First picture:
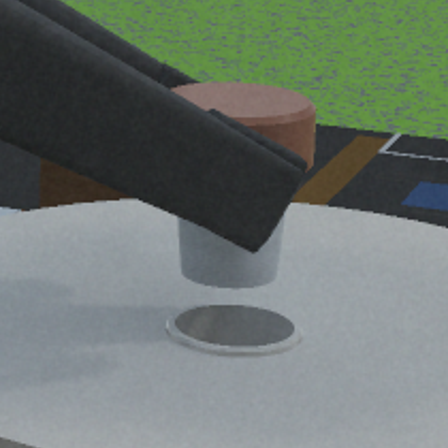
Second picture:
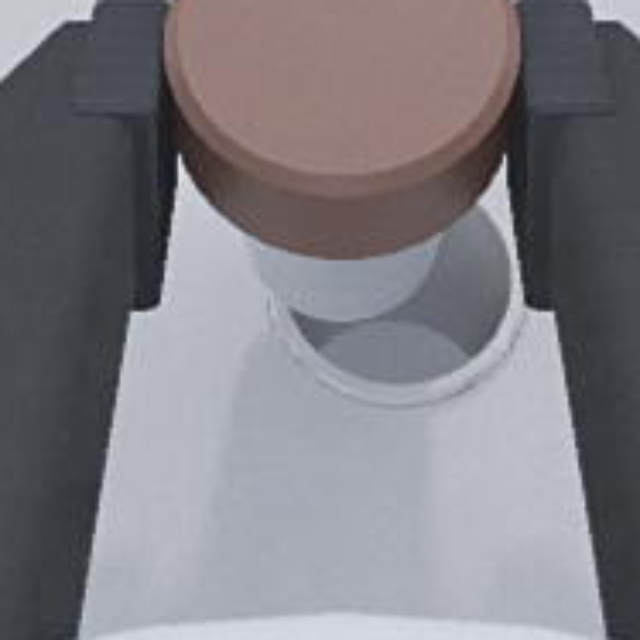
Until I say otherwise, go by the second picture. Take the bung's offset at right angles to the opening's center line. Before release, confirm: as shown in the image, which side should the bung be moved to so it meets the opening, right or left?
Right
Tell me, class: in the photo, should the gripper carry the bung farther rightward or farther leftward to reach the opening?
It should carry it farther rightward.
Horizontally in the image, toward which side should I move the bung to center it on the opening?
The right.
